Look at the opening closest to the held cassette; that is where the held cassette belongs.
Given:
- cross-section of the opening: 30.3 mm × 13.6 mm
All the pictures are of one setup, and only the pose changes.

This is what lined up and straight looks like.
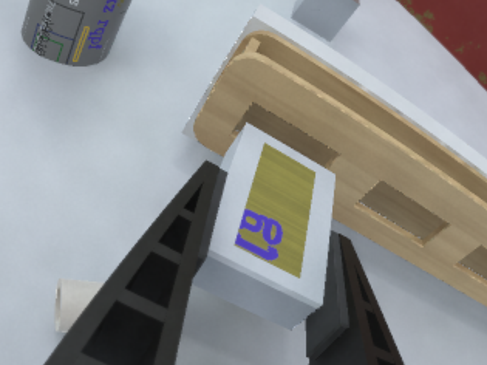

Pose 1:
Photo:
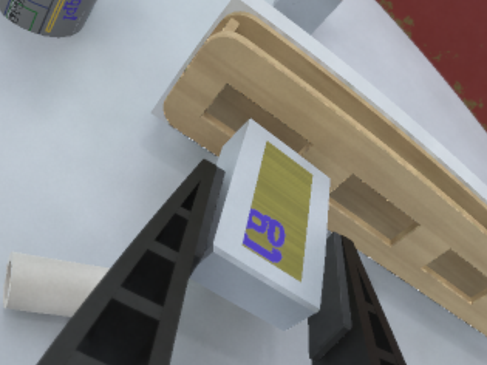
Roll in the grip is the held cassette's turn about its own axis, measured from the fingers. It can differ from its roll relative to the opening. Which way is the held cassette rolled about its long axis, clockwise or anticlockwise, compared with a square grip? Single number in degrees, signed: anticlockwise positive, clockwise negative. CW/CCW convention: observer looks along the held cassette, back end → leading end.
-9
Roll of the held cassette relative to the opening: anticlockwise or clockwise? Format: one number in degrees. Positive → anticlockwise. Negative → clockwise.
-3
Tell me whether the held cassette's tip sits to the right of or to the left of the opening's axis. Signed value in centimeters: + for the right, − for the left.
+0.8

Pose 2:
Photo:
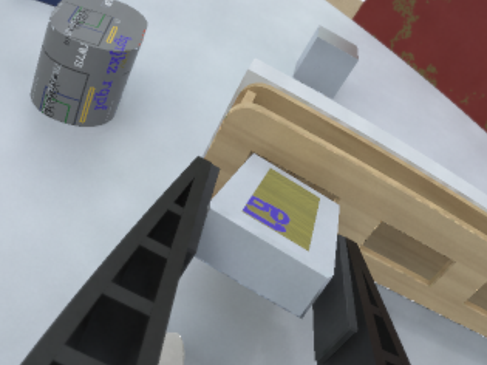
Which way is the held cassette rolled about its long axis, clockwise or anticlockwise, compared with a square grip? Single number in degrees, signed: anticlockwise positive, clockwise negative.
+2
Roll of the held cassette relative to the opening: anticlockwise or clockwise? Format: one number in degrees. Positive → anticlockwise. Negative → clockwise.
0
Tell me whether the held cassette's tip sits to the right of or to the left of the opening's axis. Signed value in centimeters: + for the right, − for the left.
0.0

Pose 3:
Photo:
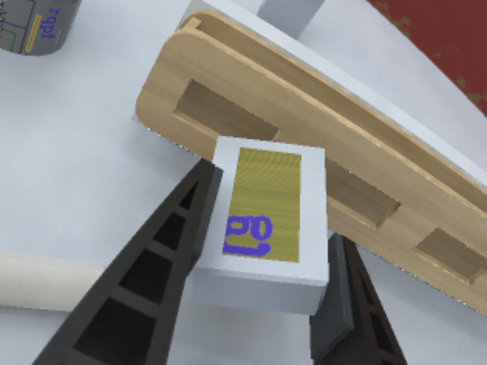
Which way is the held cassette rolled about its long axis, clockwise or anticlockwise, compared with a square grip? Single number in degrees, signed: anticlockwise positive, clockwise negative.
+24
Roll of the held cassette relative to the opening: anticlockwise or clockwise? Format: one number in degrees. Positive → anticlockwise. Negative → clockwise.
+24
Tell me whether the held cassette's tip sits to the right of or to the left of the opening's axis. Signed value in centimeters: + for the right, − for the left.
+1.5

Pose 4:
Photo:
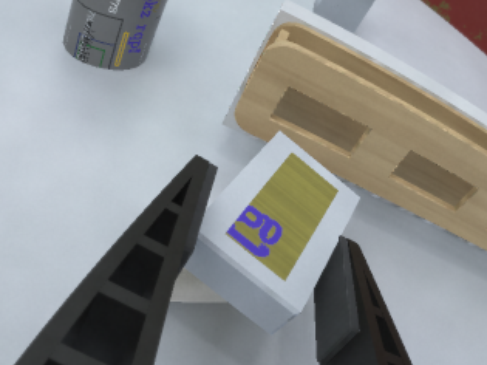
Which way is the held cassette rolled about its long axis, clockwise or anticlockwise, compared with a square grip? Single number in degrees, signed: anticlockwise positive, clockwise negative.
0
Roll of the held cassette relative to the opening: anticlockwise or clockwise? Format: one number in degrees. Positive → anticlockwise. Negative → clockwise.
-6
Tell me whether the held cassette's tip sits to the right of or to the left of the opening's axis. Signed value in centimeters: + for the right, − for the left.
-0.1

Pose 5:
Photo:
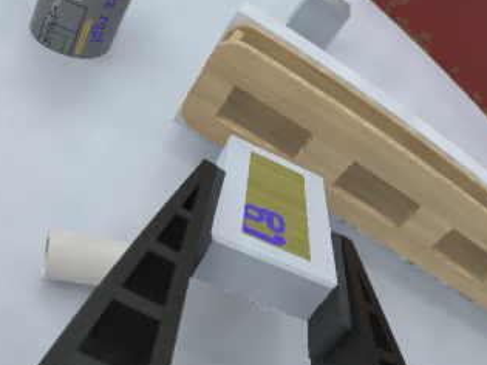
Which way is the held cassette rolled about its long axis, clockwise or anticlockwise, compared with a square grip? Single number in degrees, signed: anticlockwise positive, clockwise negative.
+4
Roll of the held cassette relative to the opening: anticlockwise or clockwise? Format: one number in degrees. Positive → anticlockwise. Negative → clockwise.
+4
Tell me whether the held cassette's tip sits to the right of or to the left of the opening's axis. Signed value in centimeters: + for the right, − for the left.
+0.6

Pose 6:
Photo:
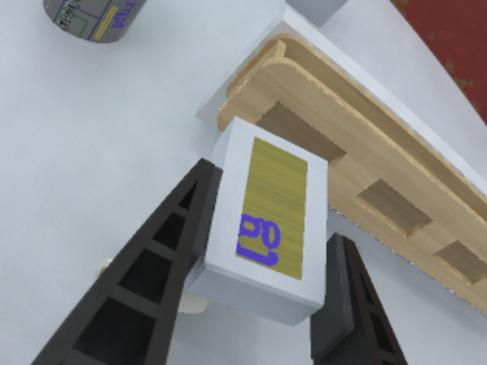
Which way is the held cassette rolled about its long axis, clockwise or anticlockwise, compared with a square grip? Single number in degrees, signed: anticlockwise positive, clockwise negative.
0
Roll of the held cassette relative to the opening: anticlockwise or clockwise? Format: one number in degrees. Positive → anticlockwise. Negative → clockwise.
+8
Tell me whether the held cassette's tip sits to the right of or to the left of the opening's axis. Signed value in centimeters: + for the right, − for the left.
-0.8

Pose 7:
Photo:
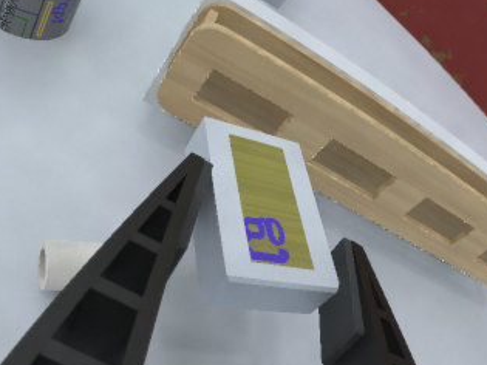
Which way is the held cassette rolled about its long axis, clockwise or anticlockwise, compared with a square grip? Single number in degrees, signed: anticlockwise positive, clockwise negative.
0
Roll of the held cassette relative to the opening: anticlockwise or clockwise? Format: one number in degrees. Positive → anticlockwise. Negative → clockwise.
+3
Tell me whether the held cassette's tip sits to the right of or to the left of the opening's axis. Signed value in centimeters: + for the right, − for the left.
+0.2
